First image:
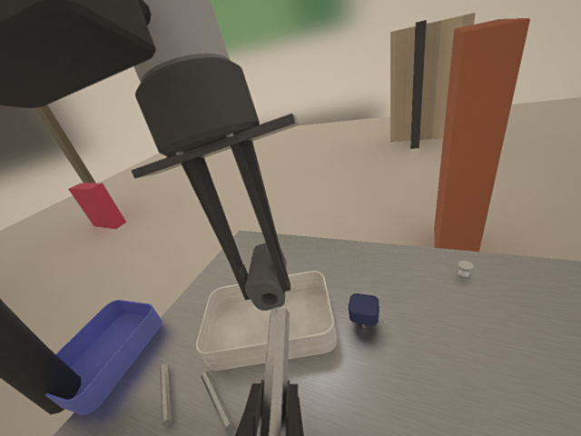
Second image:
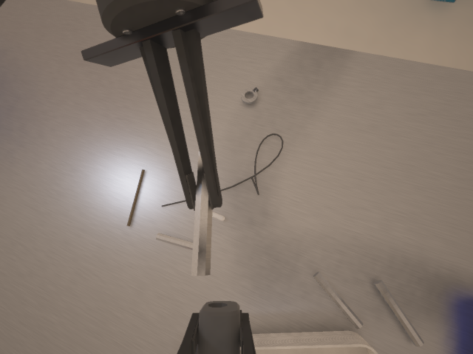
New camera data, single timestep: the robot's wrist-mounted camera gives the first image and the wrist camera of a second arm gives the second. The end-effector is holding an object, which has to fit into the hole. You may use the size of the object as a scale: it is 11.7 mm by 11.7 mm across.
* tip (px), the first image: (279, 313)
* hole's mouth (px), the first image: (269, 299)
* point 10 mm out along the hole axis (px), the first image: (268, 311)
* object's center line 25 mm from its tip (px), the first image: (277, 350)
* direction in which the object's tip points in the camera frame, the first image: [0.02, -0.55, 0.84]
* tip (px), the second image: (200, 274)
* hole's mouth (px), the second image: (217, 304)
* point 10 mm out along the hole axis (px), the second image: (217, 287)
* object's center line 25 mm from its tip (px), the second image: (202, 234)
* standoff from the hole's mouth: 18.0 mm
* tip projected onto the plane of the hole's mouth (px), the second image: (199, 306)
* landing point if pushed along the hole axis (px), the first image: (281, 291)
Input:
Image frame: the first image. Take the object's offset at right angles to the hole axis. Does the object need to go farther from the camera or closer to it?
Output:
Farther from the camera, by 9.0 mm.
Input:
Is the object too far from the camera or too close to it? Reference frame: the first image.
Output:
Too close to the camera, by 9.0 mm.
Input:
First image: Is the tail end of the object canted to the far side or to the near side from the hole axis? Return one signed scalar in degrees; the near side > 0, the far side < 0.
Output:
0
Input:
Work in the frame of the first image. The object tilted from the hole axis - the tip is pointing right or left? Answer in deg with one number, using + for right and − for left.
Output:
0
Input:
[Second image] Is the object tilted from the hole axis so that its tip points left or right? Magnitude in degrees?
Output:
0°
